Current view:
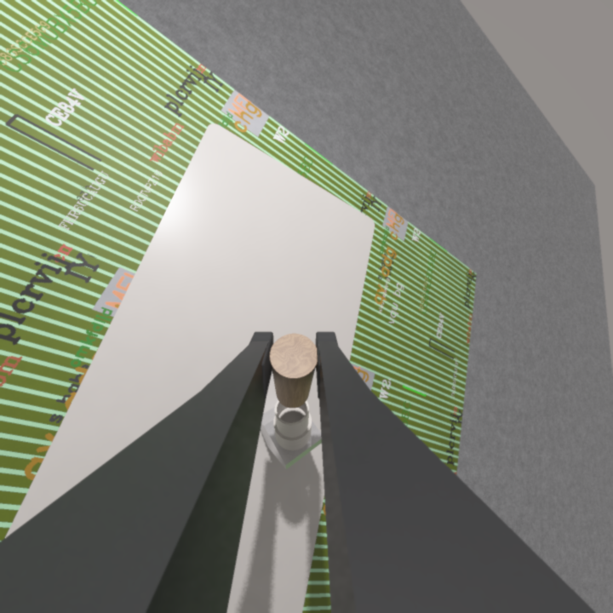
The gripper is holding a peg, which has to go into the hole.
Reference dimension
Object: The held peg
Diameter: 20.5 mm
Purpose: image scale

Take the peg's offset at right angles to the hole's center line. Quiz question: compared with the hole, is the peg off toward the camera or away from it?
Toward it
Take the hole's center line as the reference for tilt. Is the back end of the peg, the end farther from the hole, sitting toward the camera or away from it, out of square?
Toward the camera
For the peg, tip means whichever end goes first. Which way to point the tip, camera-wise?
Toward the camera.
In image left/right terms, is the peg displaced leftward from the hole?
No
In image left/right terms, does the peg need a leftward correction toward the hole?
Yes
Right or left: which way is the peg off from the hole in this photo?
It's off to the right.
